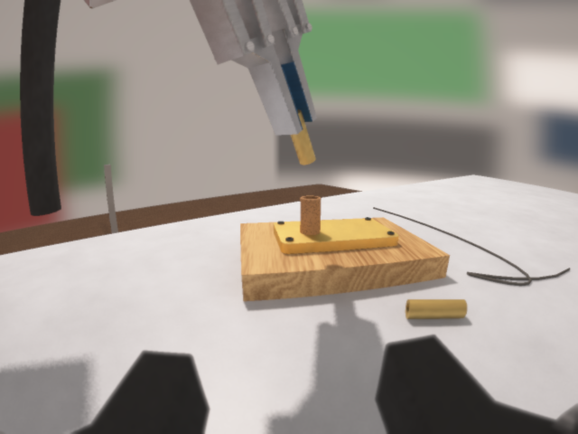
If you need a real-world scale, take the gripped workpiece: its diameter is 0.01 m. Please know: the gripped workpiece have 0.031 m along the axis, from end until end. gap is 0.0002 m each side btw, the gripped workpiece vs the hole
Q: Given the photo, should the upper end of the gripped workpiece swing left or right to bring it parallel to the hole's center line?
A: right
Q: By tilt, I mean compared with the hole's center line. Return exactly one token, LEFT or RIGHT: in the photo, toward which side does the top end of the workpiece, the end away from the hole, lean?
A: LEFT
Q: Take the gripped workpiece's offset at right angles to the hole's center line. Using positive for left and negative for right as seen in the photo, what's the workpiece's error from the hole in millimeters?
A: +2 mm
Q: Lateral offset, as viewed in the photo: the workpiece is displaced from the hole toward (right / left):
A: Left
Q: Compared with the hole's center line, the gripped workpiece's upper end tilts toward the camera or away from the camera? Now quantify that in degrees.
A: toward, 23°
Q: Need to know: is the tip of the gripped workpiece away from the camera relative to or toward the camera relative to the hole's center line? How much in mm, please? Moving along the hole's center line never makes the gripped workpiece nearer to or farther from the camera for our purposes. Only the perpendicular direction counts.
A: Hard to tell from this view: somewhere between 13 mm toward and 2 mm away. I'd look again from closer, or from another side.
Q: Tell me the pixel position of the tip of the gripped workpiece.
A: [307, 160]
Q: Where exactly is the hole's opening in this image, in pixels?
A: [310, 197]
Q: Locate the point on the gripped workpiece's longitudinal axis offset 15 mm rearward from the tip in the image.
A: [300, 138]
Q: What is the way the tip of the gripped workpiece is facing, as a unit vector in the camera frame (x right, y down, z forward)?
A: [0.30, 0.76, 0.57]
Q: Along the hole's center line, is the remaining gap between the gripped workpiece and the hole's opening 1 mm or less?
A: no
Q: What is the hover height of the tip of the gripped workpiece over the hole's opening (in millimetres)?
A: 25 mm
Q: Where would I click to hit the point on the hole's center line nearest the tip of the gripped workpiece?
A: [311, 159]
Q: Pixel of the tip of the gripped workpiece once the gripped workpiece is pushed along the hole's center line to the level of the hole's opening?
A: [307, 200]
